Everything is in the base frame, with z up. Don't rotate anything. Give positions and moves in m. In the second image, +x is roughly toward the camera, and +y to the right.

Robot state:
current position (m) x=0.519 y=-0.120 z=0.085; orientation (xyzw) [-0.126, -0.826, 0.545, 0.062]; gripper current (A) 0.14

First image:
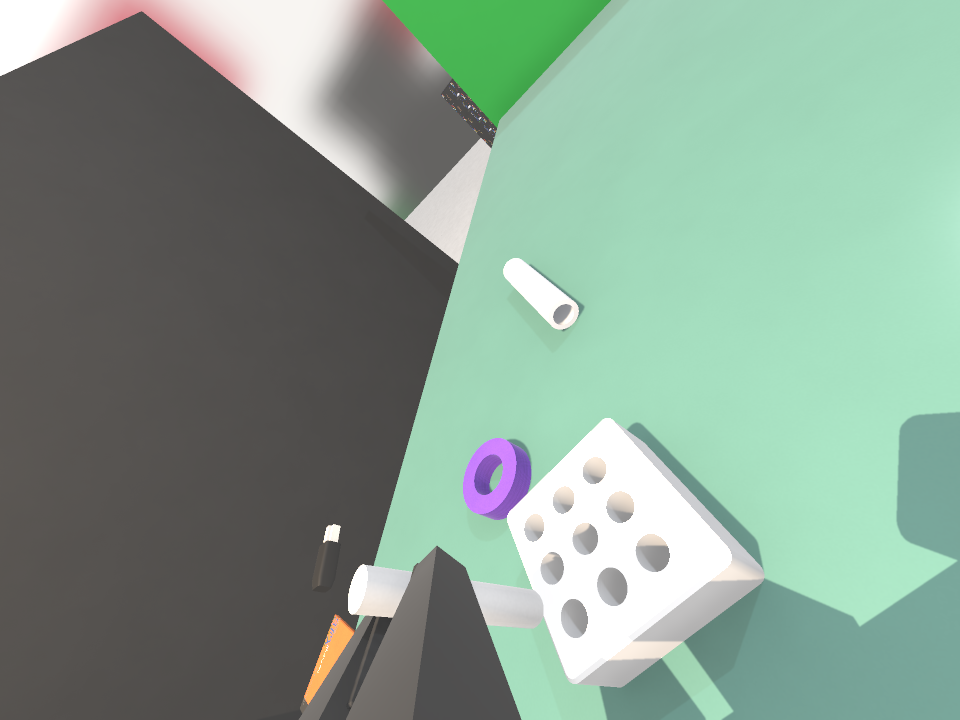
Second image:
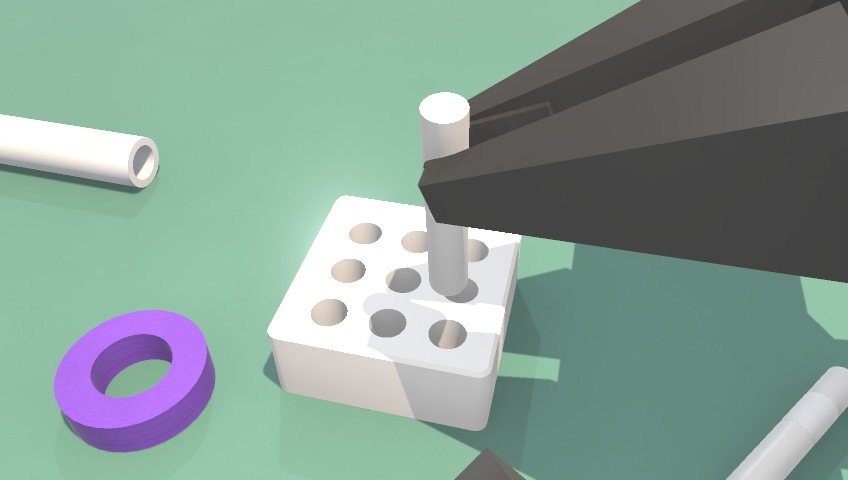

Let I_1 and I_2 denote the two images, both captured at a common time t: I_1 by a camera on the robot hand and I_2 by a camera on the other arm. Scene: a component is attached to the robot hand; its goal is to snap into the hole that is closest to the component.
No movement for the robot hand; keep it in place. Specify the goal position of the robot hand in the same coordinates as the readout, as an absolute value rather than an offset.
x=0.519 y=-0.120 z=0.085
